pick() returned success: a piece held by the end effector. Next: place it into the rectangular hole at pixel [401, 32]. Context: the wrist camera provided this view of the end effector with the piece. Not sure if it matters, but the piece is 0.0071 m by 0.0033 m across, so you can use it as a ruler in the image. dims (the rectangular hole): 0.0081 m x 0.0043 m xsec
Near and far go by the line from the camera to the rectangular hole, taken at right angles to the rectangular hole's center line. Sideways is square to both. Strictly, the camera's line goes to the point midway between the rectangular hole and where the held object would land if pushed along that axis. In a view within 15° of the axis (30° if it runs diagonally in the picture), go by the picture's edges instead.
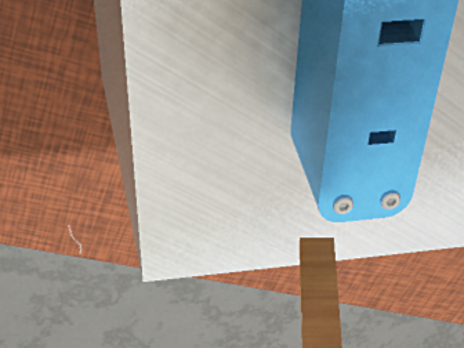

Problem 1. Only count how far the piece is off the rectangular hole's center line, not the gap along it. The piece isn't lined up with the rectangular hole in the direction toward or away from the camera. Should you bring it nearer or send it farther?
Nearer
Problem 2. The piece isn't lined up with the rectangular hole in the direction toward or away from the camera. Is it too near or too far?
Too far
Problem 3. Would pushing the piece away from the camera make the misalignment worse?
Yes
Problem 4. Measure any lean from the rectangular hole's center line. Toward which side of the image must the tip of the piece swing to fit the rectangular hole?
Left
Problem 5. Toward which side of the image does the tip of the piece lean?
Right
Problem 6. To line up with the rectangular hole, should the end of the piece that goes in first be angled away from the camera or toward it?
toward
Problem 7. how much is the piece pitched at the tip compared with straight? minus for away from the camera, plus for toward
-13°
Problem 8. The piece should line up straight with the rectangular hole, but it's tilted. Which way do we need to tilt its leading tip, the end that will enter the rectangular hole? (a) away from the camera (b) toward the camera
b
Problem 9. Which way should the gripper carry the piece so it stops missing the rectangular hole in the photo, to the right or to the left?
It should carry it to the right.
